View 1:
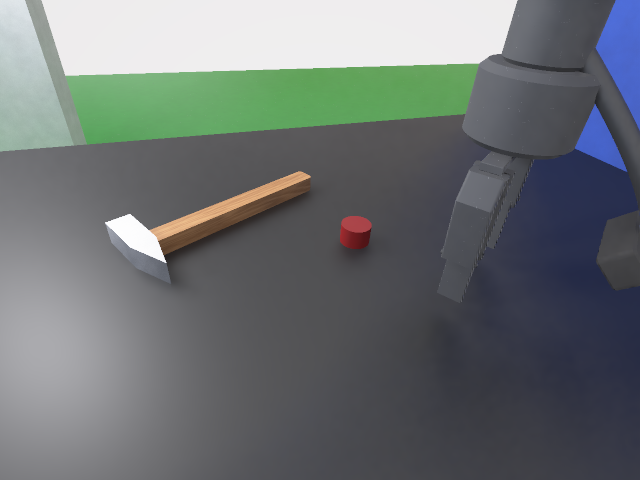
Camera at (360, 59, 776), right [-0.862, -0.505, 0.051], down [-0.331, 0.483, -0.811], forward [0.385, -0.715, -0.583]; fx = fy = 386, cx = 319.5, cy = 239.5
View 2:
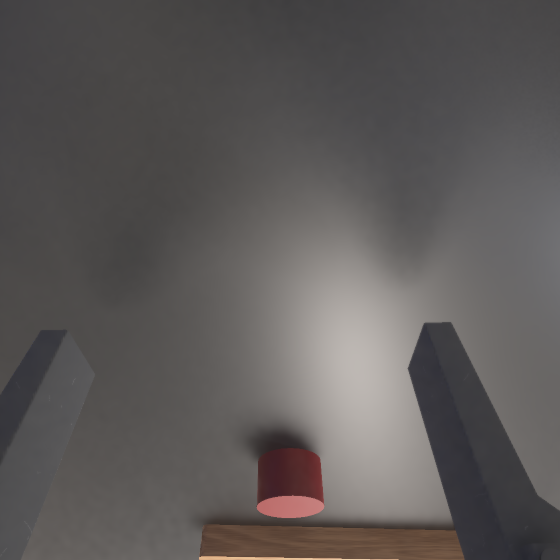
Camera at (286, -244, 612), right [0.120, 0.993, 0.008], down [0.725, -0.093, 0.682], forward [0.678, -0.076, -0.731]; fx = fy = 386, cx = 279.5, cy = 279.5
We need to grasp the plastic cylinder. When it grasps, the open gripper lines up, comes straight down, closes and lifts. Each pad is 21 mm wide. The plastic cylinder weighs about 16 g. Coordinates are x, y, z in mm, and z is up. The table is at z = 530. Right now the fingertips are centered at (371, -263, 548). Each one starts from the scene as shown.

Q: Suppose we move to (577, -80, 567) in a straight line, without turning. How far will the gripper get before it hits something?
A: All the way

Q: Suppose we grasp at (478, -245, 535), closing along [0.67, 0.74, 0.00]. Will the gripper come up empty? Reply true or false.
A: true

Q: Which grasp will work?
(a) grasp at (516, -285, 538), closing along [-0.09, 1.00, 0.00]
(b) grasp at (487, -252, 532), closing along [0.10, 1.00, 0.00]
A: (b)
